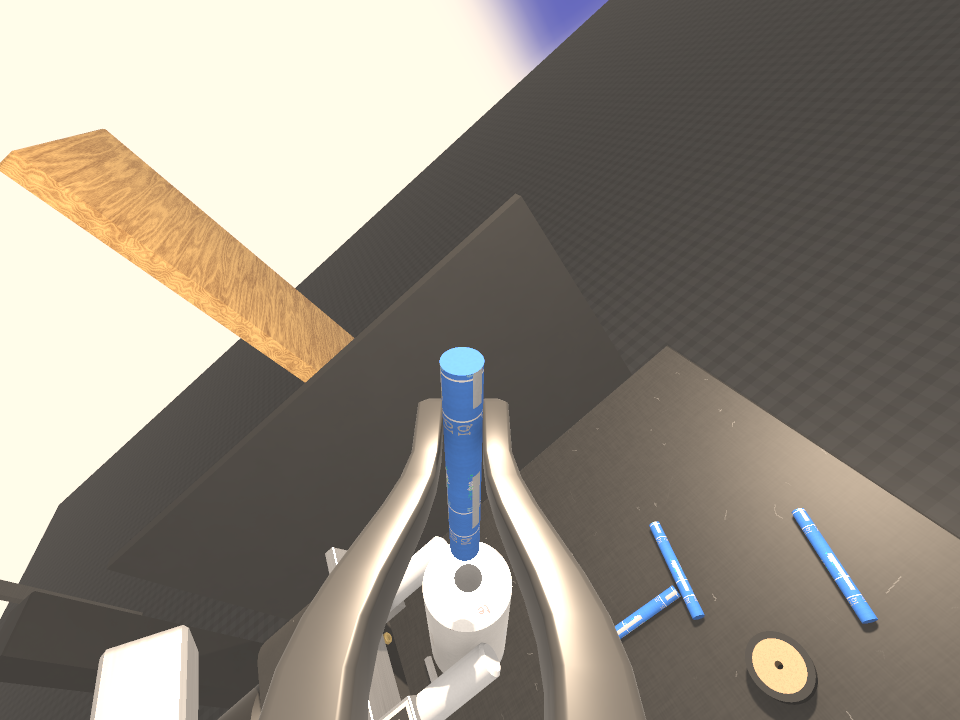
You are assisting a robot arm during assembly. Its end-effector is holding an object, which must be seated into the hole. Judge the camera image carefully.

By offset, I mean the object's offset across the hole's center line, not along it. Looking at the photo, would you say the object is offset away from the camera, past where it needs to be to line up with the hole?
No
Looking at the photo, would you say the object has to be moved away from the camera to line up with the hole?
Yes
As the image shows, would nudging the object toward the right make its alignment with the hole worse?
No
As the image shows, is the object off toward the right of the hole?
No
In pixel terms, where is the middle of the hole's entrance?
[468, 577]
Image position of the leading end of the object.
[464, 546]
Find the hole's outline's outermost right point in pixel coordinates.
[482, 577]
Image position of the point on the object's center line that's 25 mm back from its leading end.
[464, 505]
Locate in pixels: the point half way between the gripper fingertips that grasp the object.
[463, 404]
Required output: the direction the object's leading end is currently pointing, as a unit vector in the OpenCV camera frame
[-0.01, 0.77, 0.64]
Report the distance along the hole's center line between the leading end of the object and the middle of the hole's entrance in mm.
27 mm
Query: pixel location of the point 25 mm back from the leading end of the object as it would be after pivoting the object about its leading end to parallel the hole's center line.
[464, 505]
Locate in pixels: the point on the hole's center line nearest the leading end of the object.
[467, 541]
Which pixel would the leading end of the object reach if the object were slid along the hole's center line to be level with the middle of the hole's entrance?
[465, 582]
